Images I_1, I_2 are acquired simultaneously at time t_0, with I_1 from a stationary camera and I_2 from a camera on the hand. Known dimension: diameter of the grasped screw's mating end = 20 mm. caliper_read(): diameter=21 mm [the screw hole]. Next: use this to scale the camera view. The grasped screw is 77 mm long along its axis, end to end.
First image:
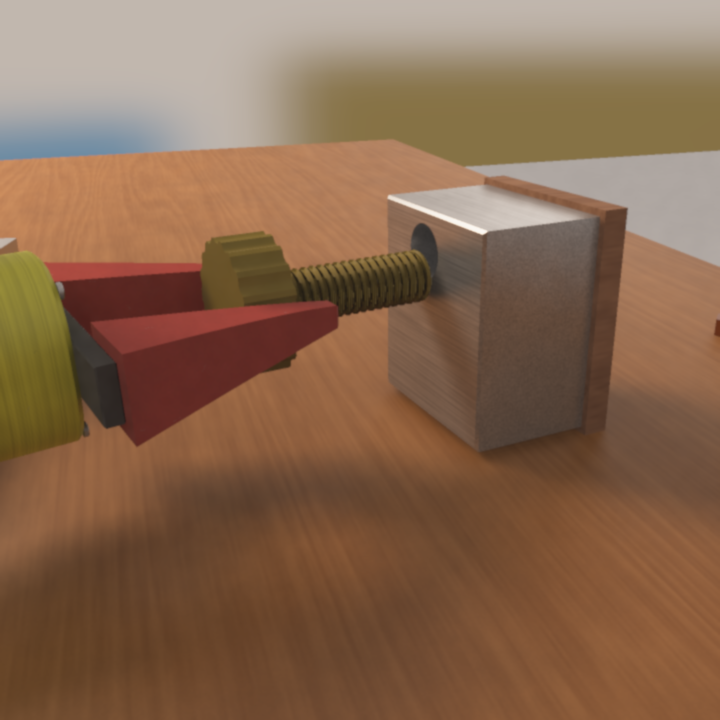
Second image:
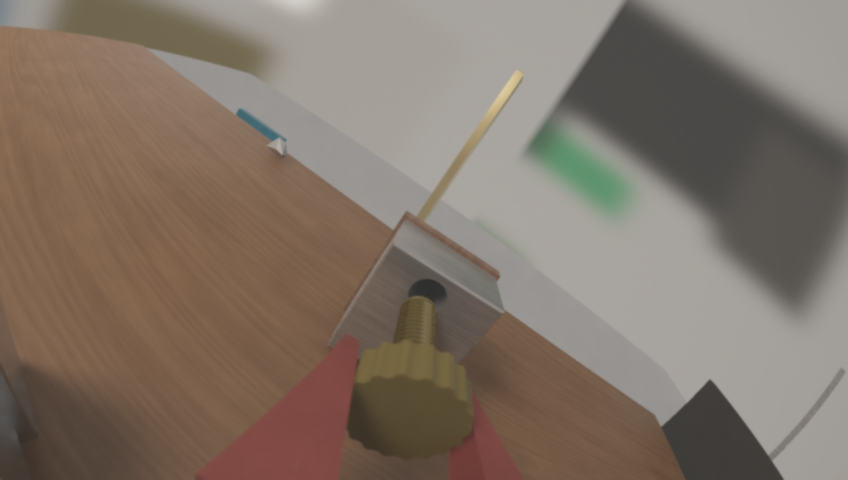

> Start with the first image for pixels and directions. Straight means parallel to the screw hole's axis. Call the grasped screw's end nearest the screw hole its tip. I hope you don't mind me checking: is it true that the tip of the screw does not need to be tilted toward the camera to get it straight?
No

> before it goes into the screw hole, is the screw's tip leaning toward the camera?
no

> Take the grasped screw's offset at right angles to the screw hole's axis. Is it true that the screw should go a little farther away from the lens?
No

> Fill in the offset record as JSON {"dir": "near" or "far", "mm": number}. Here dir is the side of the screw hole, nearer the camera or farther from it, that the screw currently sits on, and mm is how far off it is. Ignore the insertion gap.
{"dir": "far", "mm": 2.4}

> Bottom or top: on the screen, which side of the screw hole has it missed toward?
bottom

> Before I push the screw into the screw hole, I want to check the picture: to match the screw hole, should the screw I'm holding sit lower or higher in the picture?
higher

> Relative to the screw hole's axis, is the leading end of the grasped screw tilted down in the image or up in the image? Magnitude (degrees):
Up, 1 deg

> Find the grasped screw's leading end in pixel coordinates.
(418, 275)

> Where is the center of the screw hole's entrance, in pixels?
(424, 251)

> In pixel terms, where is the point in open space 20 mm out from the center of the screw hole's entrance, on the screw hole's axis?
(375, 257)

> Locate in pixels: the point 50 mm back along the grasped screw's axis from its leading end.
(295, 296)

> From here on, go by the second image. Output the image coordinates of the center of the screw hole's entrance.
(427, 296)

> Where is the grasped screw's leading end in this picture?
(418, 311)

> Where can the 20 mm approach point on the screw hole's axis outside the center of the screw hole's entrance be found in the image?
(424, 316)

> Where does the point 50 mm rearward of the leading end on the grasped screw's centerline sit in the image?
(410, 373)

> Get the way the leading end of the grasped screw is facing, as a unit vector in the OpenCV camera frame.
[0.05, -0.33, 0.94]

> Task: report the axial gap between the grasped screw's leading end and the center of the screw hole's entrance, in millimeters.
2.3 mm

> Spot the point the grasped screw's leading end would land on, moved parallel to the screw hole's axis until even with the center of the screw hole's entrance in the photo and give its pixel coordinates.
(418, 309)

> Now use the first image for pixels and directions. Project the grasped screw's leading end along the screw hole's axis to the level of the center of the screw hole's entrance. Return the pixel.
(424, 274)
